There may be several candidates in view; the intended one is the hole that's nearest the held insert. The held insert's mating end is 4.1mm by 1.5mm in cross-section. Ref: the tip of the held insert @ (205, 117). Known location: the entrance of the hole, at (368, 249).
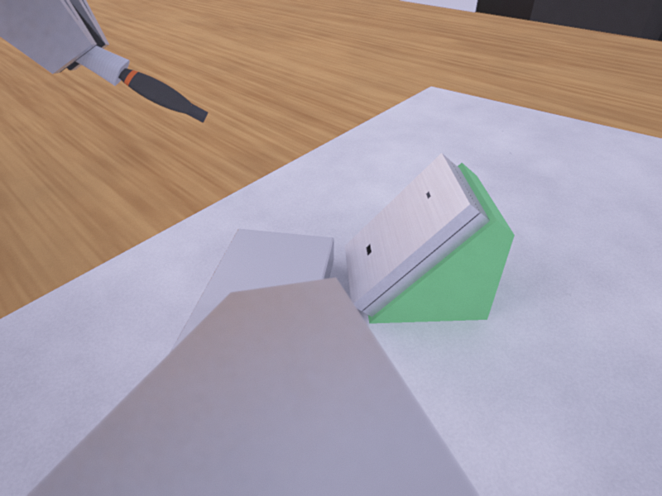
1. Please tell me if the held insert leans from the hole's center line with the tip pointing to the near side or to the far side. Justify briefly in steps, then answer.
Tip at (205, 117)
30 mm back along its center line: (91, 56)
If it were straight, that would be at (96, 42)
The difference has a component of 1.8 px to the far side
At about 0.85 px/mm, that's 1.8 / 0.85 = 2.1 mm
Its rear end leans asin(2.1 / 30) = 4° that way, so its tip points to the near side
=> near side
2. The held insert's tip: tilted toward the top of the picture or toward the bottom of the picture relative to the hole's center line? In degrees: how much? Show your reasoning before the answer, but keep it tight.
Tip at (205, 117)
30 mm back along its center line: (91, 56)
If it were straight, that would be at (96, 42)
The difference has a component of 13.9 px toward the bottom of the picture
At about 4.09 px/mm, that's 13.9 / 4.09 = 3.4 mm
Its rear end leans asin(3.4 / 30) = 7° that way, so its tip points toward the top of the picture
=> 7° up
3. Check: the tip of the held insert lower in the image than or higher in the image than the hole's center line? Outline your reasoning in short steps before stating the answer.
Tip at (205, 117), hole at (368, 249)
Gap along the axis ≈ 64.6 mm
Pushed straight in, it lands at (378, 235)
Its miss has a component of 17.2 px toward the top of the picture
Scale that way ≈ 3.01 px/mm
Offset = 17.2 / 3.01 = 5.7 mm
=> higher
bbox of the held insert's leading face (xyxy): [203, 112, 208, 123]
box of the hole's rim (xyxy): [366, 244, 371, 255]
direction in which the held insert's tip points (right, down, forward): [0.85, 0.40, 0.35]
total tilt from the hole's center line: 8°
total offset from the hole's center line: 5.7 mm
